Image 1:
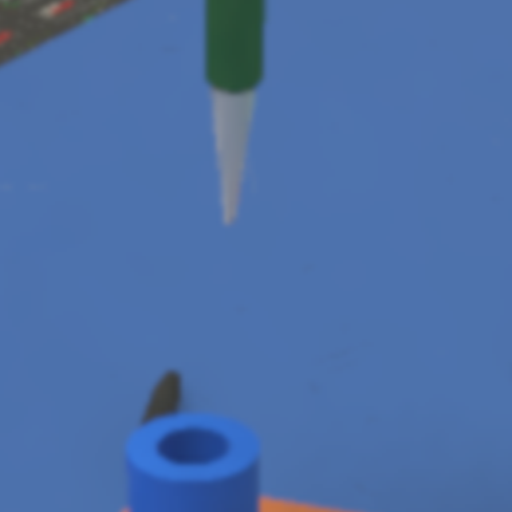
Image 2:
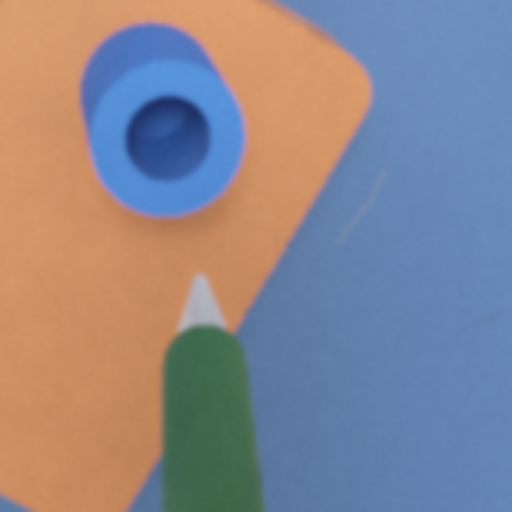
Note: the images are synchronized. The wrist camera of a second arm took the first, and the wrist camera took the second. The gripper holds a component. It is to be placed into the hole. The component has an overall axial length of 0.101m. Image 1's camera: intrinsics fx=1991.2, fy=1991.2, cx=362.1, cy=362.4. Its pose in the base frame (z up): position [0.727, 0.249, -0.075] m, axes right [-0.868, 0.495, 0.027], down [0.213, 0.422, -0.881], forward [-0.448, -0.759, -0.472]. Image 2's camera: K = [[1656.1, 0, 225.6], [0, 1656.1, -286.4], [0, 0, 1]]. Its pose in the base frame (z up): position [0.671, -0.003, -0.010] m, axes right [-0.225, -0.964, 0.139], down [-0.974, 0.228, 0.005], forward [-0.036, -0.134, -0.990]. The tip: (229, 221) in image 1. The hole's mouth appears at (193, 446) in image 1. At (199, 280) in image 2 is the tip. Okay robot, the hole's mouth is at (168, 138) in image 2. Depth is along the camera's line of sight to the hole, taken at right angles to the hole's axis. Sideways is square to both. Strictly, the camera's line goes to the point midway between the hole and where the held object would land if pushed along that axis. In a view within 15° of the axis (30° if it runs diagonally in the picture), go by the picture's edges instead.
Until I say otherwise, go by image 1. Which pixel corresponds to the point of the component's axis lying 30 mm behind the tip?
(234, 48)
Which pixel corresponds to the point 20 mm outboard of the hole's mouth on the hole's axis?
(191, 340)
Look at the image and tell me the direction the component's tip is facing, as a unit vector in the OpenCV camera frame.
[-0.06, 0.83, 0.56]
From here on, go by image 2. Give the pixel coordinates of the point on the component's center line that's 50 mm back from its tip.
(211, 478)
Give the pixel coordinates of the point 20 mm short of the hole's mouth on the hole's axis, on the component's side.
(183, 177)
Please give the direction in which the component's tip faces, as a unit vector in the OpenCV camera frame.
[-0.04, -0.01, 1.00]
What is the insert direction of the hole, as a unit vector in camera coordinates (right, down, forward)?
[-0.14, 0.00, 0.99]
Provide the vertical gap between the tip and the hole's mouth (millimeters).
40.8 mm
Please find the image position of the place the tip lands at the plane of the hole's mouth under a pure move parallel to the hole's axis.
(164, 182)
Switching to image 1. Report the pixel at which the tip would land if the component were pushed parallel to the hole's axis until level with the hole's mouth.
(231, 443)
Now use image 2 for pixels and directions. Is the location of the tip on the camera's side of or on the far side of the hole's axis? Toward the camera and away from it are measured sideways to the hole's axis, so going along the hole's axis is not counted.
far side
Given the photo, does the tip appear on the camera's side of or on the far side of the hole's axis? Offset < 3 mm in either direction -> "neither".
far side
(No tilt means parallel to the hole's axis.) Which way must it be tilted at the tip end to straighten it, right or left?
left
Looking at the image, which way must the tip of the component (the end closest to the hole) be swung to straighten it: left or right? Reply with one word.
left
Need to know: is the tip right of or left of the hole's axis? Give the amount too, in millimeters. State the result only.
left, 2.7 mm
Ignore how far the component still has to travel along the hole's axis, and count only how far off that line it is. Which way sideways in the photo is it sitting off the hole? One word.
left
